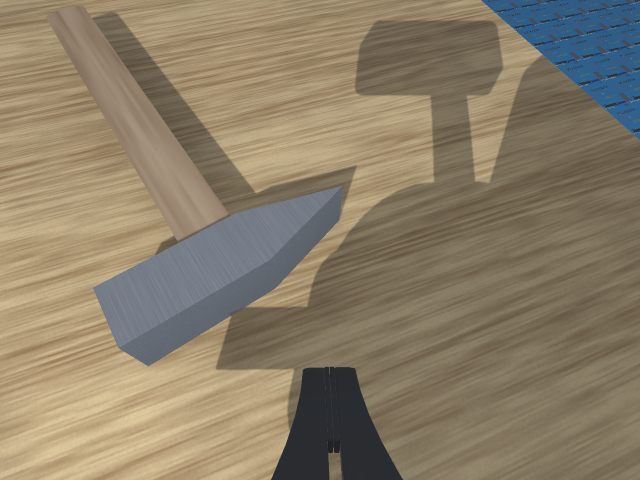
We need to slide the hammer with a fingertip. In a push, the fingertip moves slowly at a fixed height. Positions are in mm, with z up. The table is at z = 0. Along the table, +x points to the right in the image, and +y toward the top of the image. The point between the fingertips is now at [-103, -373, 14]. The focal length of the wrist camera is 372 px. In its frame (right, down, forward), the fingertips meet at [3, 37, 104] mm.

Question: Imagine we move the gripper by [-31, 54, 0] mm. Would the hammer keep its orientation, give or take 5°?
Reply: No

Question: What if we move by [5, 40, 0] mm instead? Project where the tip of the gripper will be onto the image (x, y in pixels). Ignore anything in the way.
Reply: [343, 248]
